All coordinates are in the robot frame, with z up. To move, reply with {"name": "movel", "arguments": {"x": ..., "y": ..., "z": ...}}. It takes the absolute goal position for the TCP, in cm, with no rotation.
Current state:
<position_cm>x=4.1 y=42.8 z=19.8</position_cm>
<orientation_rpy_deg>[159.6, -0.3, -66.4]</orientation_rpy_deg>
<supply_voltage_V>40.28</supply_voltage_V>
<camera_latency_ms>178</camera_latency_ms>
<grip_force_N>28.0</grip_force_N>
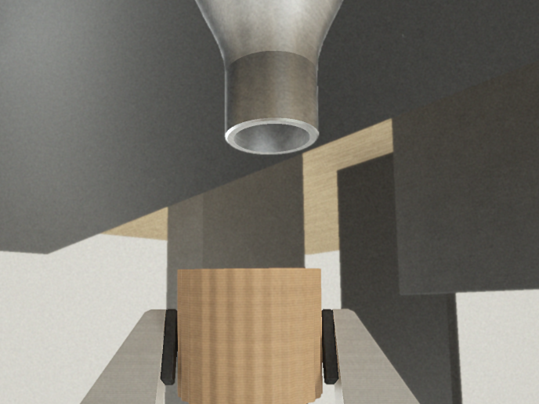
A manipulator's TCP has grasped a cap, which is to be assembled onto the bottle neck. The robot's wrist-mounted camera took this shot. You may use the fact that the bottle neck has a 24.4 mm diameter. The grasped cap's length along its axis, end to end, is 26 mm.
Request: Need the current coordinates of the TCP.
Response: x=4.1 y=42.8 z=19.8

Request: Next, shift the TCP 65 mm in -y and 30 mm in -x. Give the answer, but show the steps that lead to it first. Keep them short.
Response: Now at x=4.1 y=42.8 z=19.8
Move by x=-3.0 y=-6.5 z=0.0
x: 4.1 - 3.0 = 1.1
y: 42.8 - 6.5 = 36.3
z: 19.8 + 0.0 = 19.8
=> {"name": "movel", "arguments": {"x": 1.1, "y": 36.3, "z": 19.8}}
